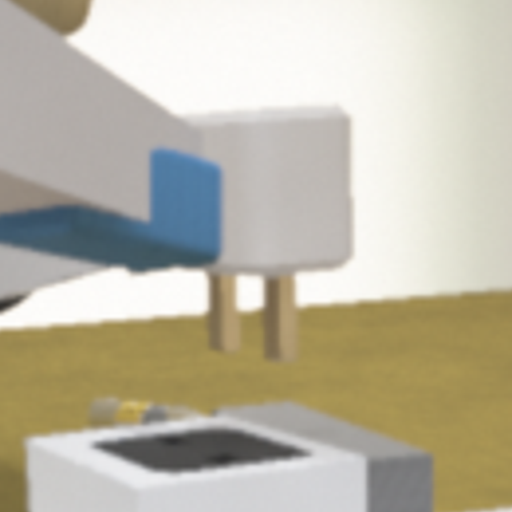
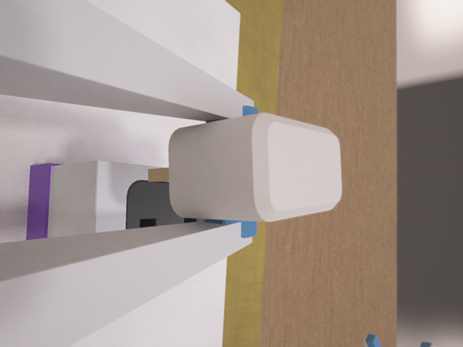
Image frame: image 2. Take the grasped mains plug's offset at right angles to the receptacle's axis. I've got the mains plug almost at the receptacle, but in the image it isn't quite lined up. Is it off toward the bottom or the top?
top
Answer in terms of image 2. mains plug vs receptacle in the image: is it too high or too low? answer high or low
high
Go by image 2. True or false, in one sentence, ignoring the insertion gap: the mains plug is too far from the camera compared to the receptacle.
False, it is not too far from the camera.
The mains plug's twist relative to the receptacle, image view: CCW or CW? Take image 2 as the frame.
CCW
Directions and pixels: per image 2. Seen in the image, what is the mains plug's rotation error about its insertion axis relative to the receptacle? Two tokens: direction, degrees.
anticlockwise 4.0
